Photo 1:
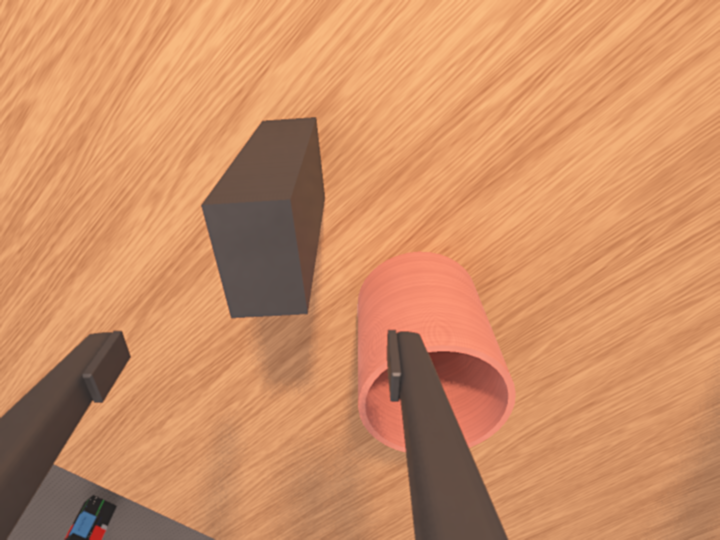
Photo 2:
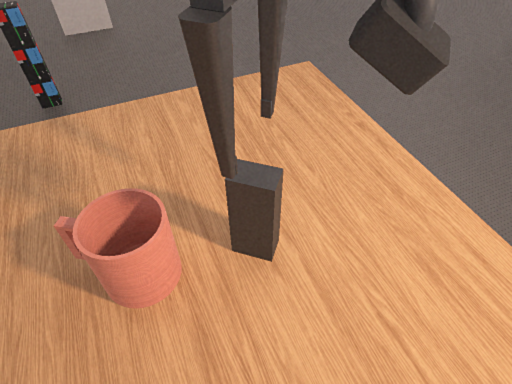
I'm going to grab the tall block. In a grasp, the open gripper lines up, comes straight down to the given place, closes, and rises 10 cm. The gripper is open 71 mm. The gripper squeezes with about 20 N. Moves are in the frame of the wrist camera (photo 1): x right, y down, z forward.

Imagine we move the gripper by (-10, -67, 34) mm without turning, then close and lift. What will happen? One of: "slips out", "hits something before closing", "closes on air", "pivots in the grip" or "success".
closes on air

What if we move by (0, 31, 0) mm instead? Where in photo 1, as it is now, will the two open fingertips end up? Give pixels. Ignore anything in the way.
(127, 455) and (386, 453)

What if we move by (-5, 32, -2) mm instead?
(107, 463) and (369, 461)

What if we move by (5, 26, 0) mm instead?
(145, 438) and (404, 437)

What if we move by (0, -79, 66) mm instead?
(208, 128) and (377, 128)
